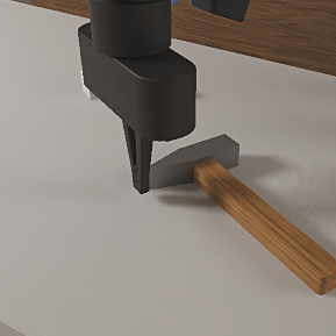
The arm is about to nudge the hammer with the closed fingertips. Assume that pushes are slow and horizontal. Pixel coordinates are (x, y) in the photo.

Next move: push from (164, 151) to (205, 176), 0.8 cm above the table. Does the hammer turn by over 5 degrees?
Yes
